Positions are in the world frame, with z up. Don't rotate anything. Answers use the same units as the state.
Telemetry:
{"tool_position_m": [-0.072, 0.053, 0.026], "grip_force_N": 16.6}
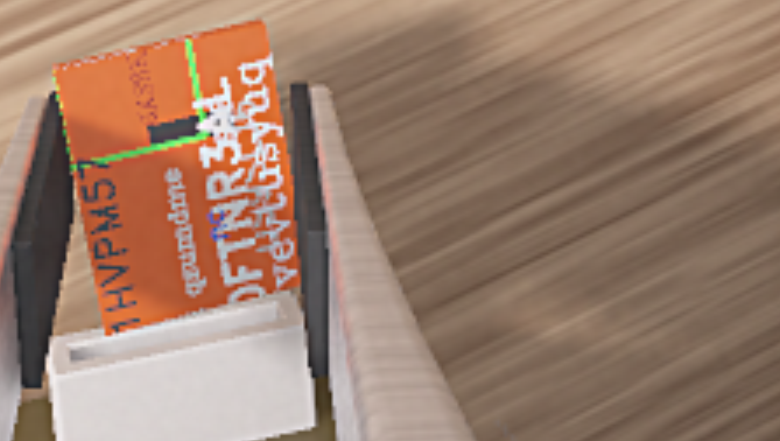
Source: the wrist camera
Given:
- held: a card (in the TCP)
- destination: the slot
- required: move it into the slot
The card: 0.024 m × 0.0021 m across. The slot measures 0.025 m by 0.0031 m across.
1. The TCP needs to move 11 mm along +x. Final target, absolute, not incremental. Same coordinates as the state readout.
[-0.061, 0.053, 0.026]
